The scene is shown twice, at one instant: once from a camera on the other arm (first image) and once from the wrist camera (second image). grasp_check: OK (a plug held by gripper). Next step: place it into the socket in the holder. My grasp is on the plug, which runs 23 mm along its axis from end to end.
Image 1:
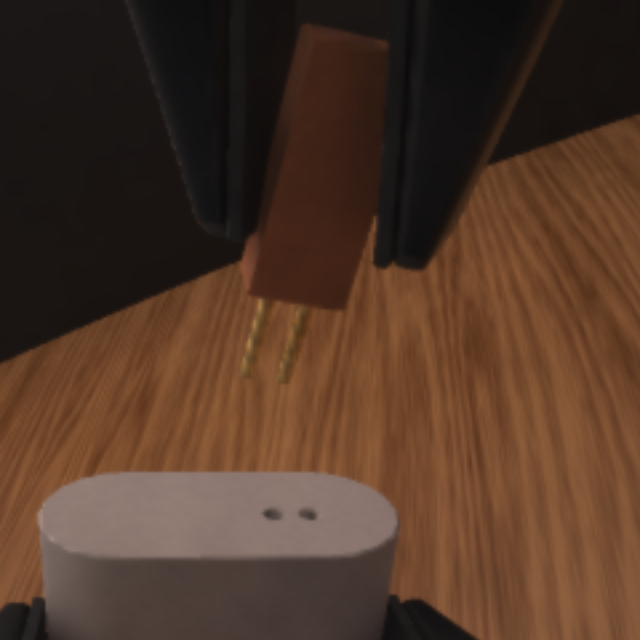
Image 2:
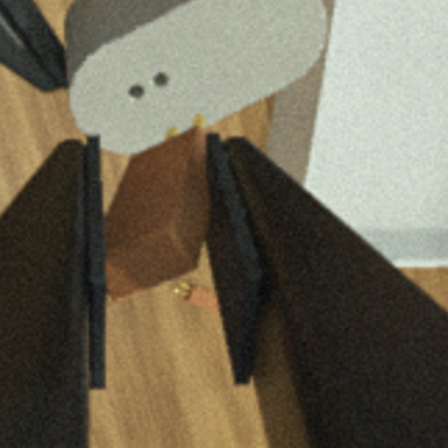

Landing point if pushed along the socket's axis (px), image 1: (257, 517)
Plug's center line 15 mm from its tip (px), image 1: (327, 165)
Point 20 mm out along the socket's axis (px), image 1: (309, 233)
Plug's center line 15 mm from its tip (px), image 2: (159, 209)

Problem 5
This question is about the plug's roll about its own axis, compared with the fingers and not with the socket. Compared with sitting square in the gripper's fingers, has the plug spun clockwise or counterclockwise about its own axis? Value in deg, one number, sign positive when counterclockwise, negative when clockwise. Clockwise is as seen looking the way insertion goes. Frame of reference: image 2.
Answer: +31

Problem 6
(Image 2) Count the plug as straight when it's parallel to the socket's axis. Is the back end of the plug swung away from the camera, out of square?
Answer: No

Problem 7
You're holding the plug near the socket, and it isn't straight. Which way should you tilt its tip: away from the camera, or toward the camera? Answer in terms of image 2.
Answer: toward
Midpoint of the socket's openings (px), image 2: (148, 86)
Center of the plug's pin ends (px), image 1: (265, 377)
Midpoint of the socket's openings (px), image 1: (292, 513)
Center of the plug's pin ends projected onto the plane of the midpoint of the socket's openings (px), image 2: (169, 69)

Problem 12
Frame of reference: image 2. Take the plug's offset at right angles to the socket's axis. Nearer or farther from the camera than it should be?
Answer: nearer

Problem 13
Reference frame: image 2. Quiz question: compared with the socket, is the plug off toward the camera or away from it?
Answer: Toward it
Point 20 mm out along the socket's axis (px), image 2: (176, 208)
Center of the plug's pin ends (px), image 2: (186, 125)

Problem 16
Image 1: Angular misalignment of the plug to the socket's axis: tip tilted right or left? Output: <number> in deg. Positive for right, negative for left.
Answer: -12
